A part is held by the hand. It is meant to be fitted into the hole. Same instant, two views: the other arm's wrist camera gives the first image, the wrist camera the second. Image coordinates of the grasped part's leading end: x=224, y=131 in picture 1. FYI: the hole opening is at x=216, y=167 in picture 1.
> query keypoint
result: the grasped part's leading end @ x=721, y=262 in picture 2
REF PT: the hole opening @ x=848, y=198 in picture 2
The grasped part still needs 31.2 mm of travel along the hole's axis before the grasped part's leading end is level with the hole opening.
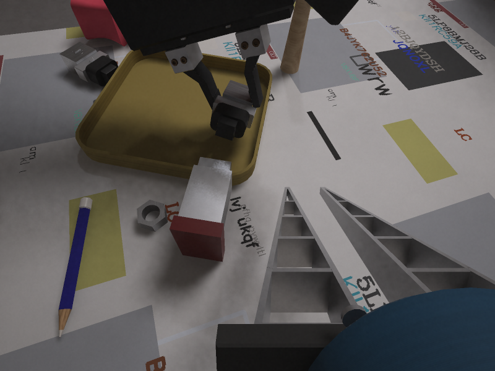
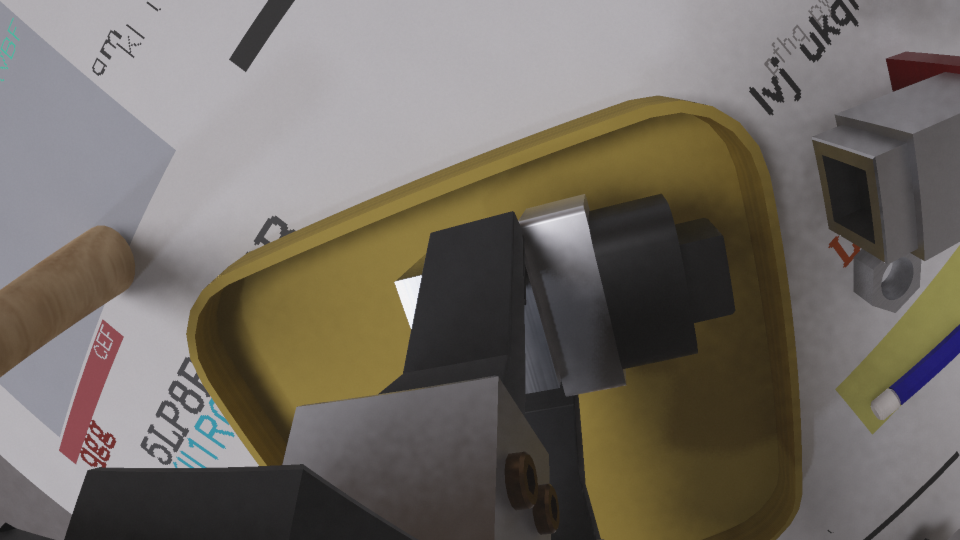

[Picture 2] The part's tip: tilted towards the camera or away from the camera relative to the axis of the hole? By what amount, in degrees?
towards, 7°
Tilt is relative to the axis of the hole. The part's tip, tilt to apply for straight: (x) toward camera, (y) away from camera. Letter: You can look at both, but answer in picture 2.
y
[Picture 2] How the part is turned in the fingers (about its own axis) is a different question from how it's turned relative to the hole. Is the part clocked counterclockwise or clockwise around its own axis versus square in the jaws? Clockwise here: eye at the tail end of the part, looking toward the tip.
counterclockwise
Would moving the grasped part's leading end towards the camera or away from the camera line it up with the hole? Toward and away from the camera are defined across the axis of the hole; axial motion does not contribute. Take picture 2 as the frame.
away
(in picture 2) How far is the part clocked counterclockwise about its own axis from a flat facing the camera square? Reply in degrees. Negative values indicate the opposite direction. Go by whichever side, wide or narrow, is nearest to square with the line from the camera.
-19
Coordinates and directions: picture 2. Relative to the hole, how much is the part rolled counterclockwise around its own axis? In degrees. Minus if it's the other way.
8
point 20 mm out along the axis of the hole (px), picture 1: x=222, y=145
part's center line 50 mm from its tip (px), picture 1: x=240, y=97
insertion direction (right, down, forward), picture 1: [-0.15, 0.85, -0.51]
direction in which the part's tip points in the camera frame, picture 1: [-0.22, 0.73, -0.65]
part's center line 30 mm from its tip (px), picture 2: x=559, y=299
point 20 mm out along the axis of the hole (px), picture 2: x=766, y=234
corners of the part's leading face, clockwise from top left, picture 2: x=708, y=219, x=723, y=236, x=735, y=310, x=720, y=285
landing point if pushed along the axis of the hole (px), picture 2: x=859, y=202
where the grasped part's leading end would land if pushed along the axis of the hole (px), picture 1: x=216, y=164
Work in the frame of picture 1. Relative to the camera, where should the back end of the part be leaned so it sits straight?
Toward the camera
